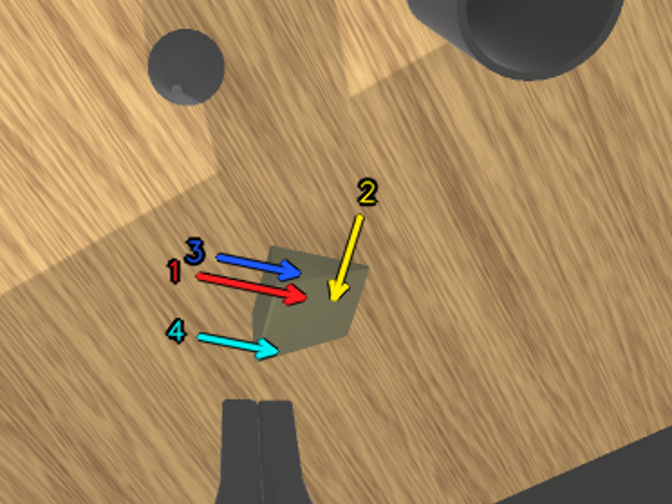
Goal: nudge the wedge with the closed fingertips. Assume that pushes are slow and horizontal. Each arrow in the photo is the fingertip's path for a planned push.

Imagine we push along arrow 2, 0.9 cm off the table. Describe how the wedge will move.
It slides, and turns clockwise by about 40° (seen from above).
